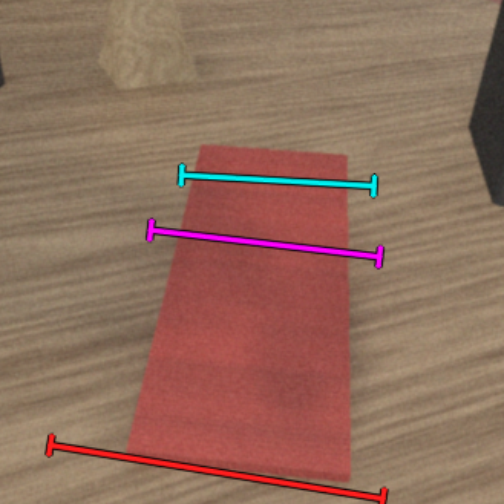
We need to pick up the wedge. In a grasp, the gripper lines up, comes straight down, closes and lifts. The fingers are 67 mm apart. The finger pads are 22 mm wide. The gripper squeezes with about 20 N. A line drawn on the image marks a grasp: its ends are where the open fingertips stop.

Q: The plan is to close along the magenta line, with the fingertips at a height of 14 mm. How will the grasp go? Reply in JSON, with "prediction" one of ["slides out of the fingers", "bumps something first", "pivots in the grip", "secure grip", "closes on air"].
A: {"prediction": "secure grip"}
